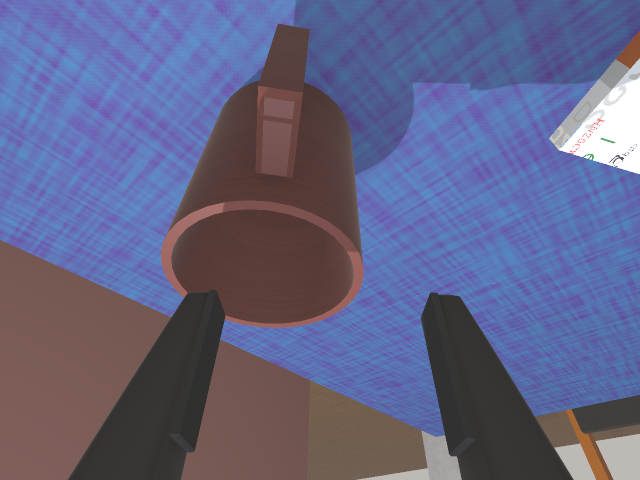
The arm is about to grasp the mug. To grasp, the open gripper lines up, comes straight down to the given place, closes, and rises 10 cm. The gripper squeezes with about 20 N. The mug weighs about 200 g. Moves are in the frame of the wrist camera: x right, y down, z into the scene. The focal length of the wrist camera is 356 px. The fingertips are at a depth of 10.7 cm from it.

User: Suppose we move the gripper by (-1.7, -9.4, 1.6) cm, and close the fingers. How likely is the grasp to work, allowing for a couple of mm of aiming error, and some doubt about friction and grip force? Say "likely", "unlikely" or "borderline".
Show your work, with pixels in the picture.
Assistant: Open fingertips: (185, 24) and (361, 25)
Their height above the table: 3.1 cm
Way in: clear.
The fingers overlap it by 4.6 cm from their tips.
Width at the pads: 1.1 cm
Once gripped, the pads press on it head-on.
Weight: about 200 g
Center of mass: (278, 180), 5.7 cm horizontally from the middle of where it's gripped
The pads can hold that.
Answer: likely

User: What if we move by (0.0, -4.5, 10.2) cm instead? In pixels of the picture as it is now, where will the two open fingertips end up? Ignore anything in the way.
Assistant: (269, 194) and (373, 195)

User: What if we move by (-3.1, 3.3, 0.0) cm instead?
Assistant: (118, 412) and (321, 415)

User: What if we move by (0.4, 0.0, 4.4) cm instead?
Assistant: (258, 284) and (402, 286)

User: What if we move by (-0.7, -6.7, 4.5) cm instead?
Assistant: (233, 128) and (376, 129)

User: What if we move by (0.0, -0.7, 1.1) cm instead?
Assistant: (230, 277) and (414, 278)

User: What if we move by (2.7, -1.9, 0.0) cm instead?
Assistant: (312, 239) and (515, 241)

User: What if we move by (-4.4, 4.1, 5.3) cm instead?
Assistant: (156, 372) and (291, 374)
